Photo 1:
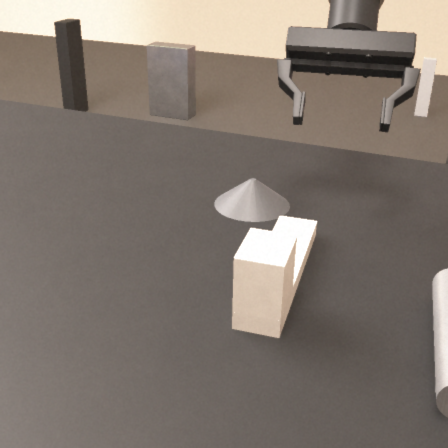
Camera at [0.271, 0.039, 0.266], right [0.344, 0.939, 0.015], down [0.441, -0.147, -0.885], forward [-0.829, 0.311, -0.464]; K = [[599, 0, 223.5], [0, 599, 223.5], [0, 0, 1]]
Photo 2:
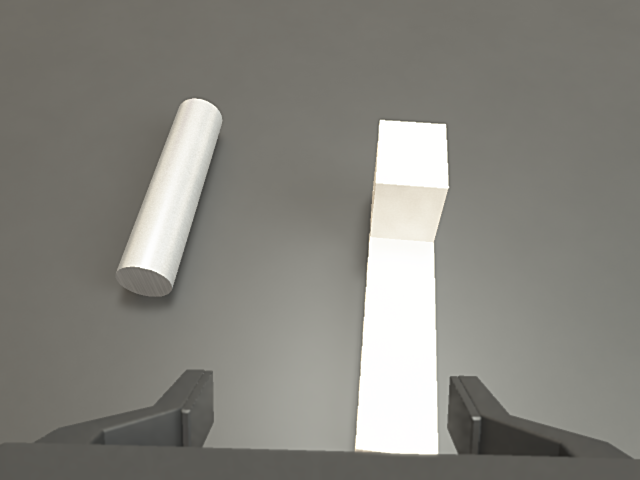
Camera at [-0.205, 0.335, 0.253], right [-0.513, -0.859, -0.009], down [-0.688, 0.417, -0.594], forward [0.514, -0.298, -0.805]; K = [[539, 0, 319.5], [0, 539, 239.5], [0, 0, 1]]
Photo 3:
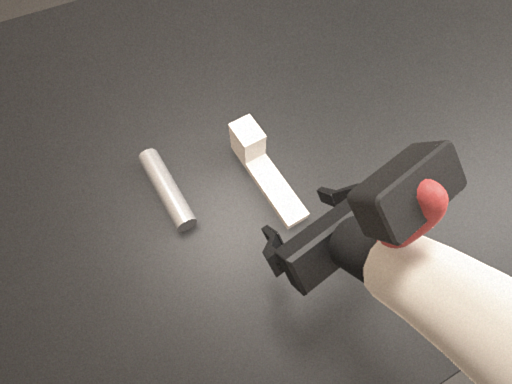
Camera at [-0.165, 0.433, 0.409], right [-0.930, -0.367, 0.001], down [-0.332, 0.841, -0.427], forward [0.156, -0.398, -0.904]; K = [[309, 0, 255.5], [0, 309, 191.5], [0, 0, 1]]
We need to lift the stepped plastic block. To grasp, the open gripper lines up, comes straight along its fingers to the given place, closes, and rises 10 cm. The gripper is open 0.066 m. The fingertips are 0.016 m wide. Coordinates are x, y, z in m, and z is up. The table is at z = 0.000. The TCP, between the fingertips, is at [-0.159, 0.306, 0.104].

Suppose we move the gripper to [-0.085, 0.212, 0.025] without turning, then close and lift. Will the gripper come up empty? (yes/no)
yes

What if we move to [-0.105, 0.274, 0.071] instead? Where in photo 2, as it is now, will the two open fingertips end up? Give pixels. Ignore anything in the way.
[245, 272] and [409, 275]

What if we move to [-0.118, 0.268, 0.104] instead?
[264, 239] and [457, 243]

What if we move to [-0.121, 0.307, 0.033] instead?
[203, 382] and [358, 386]

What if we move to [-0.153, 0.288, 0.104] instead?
[261, 348] and [483, 352]

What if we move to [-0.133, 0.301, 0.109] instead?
[190, 310] and [409, 315]

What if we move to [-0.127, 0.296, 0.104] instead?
[200, 296] and [407, 300]
